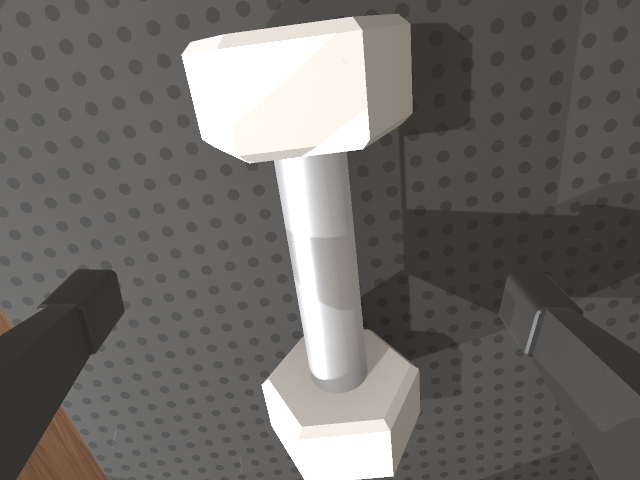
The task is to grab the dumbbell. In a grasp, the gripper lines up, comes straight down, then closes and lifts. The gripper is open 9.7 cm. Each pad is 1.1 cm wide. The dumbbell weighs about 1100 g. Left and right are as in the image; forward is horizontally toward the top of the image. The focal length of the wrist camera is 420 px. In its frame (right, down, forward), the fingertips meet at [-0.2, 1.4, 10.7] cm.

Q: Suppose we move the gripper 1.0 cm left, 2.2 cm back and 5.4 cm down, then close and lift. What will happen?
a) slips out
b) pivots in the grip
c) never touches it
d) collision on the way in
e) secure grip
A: e

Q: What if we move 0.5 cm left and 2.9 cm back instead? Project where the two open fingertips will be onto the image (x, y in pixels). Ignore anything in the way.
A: [123, 378] and [464, 380]

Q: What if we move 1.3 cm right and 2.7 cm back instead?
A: [188, 372] and [530, 374]
